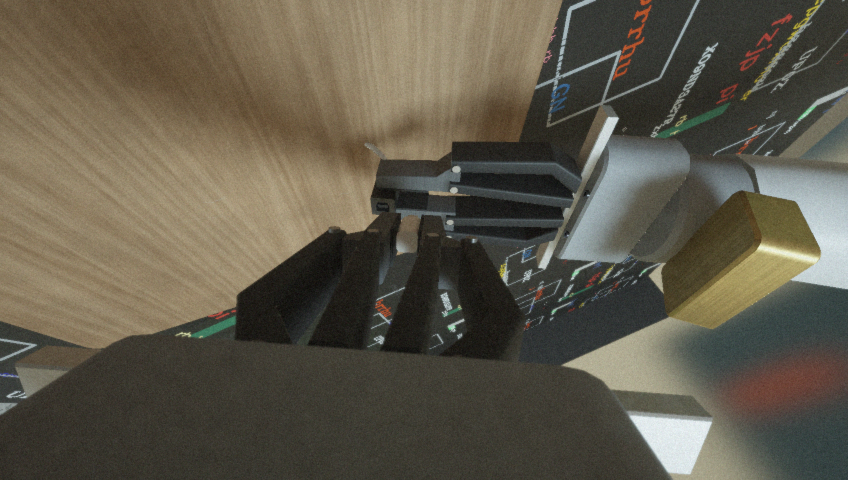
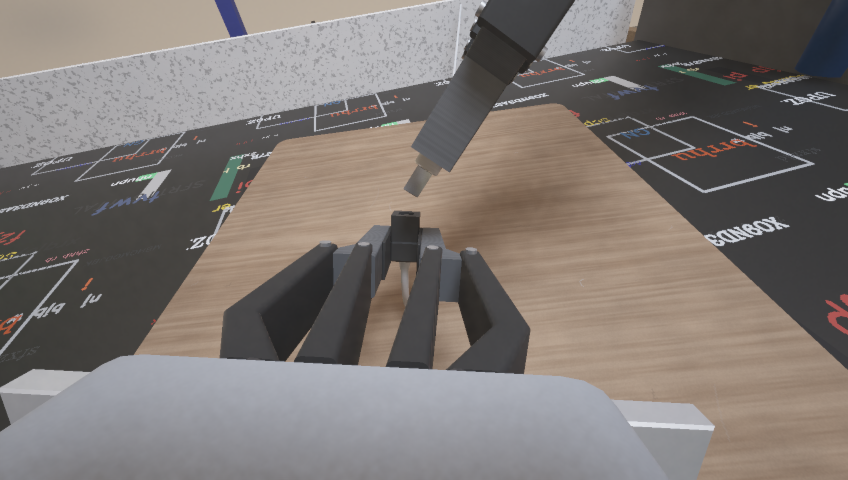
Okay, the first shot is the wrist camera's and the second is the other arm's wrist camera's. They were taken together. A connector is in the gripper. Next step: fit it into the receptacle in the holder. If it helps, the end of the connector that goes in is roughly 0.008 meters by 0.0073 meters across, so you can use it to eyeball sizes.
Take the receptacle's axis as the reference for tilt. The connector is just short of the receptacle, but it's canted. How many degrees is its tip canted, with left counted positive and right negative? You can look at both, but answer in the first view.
-4°

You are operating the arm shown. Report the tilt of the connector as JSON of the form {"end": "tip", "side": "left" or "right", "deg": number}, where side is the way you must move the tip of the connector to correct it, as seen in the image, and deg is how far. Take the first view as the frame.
{"end": "tip", "side": "left", "deg": 4}

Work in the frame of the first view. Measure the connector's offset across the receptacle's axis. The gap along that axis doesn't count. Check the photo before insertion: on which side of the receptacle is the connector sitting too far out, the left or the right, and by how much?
The right, 19 mm

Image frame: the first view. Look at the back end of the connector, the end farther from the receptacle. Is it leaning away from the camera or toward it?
Toward it

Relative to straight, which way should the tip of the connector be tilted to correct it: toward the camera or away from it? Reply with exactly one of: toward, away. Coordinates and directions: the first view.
toward

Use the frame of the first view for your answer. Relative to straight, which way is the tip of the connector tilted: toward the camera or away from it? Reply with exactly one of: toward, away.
away

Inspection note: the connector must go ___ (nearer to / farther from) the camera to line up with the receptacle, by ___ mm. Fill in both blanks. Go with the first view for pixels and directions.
Farther from, 6 mm

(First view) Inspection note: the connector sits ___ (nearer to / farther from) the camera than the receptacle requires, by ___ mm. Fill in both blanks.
Nearer to, 6 mm
